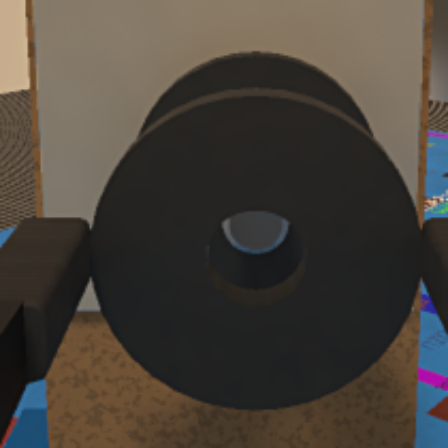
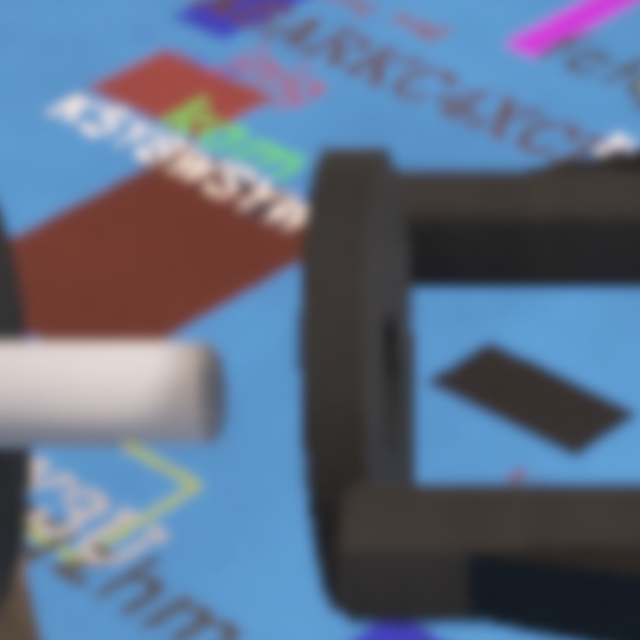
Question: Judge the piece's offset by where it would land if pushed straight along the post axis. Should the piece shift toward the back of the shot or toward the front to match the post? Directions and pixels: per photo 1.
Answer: Toward the back
